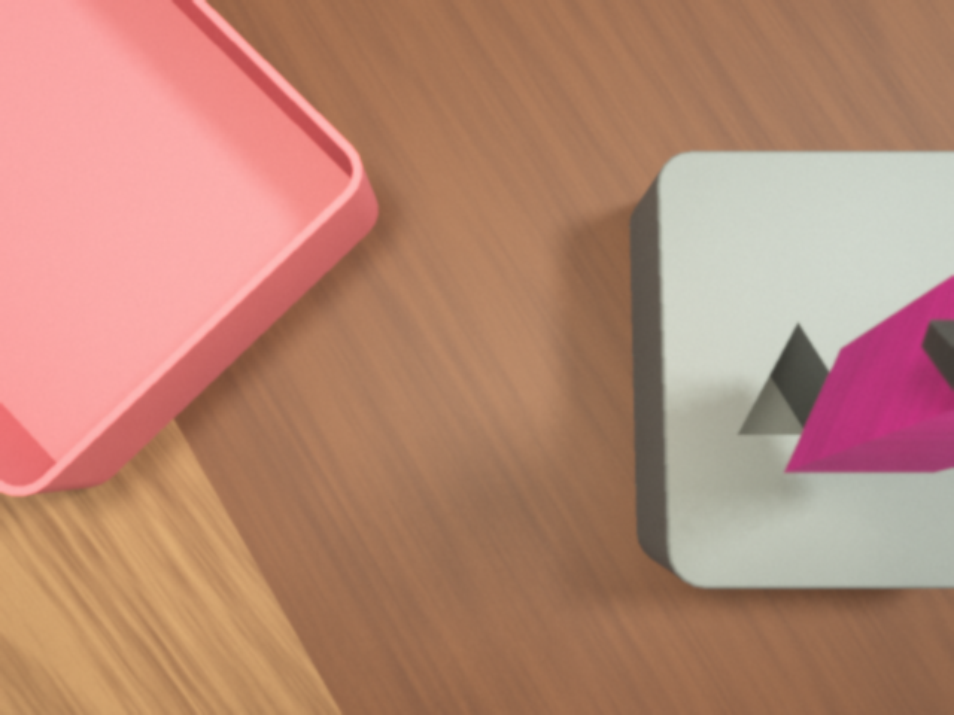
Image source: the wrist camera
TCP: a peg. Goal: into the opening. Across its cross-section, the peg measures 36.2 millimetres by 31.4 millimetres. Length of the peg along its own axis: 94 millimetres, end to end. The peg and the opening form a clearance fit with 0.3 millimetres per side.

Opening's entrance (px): (801,396)
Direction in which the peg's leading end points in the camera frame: [0.00, 0.29, 0.96]
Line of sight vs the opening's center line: 24°
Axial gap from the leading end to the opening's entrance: 28 mm
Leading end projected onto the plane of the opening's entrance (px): (803,431)
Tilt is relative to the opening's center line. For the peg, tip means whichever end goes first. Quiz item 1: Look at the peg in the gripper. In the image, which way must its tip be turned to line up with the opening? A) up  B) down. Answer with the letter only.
A
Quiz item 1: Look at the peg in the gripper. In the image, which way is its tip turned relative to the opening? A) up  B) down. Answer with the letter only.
B
